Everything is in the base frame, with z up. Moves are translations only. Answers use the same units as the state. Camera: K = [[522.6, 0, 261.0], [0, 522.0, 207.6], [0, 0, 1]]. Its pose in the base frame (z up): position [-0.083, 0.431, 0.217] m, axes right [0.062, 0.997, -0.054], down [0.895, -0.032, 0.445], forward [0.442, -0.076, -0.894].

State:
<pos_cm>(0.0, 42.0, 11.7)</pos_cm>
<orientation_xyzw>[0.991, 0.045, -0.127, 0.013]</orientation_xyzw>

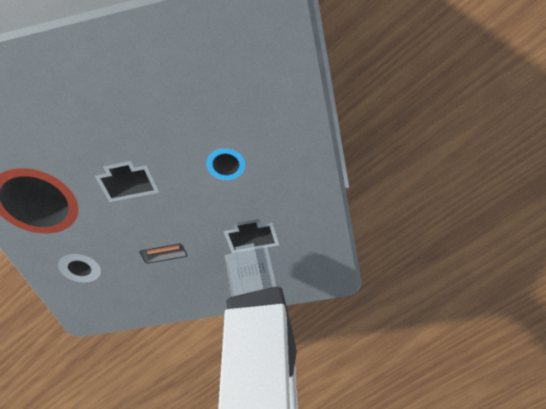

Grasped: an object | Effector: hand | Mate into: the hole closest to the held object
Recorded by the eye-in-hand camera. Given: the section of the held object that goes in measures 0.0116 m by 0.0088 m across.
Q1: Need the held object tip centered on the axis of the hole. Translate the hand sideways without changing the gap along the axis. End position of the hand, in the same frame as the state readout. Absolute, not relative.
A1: (0.0, 42.1, 11.7)
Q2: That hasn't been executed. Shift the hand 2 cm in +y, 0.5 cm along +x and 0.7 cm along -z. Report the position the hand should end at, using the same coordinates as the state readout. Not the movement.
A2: (0.5, 44.0, 11.0)
